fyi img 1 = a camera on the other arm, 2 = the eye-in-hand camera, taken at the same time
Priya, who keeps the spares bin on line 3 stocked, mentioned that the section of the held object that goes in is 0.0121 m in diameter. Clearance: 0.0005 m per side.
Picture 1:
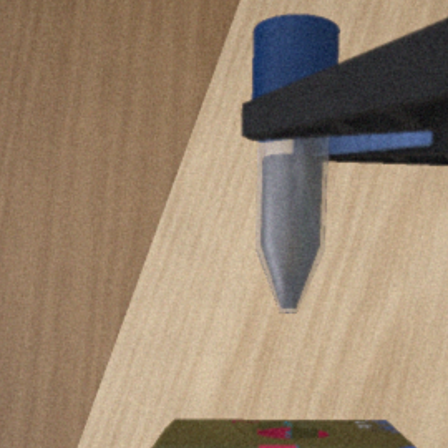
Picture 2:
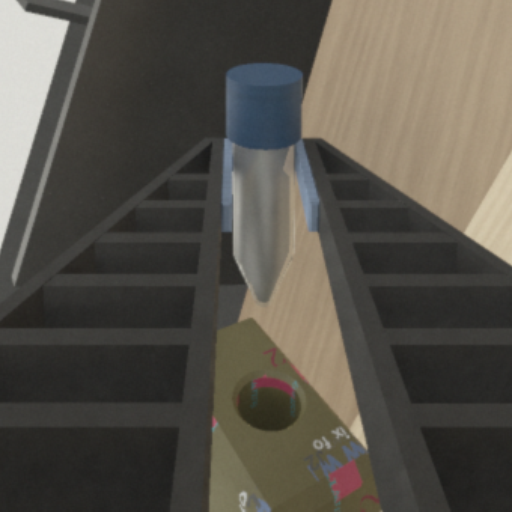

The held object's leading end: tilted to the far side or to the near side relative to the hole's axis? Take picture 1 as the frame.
Far side
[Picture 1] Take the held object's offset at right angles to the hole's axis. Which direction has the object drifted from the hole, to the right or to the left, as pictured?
It has drifted to the left.
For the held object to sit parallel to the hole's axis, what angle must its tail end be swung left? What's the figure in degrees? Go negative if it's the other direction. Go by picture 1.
1
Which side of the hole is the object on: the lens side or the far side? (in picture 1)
the lens side
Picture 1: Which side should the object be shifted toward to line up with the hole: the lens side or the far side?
the far side
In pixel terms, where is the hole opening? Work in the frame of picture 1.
[292, 429]
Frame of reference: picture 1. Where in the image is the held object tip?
[288, 312]
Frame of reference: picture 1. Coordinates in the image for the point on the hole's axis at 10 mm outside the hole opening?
[293, 373]
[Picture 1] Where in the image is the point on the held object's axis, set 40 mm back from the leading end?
[295, 76]
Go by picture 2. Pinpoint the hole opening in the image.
[269, 398]
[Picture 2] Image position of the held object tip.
[263, 301]
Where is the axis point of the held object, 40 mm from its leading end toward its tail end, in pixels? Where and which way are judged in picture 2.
[264, 110]
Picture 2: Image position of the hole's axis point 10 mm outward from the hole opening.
[270, 352]
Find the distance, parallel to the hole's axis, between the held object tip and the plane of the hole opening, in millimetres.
20.7 mm
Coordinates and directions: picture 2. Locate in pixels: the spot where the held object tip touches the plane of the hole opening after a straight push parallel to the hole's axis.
[261, 397]
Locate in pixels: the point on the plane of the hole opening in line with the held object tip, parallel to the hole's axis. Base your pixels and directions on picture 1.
[287, 431]
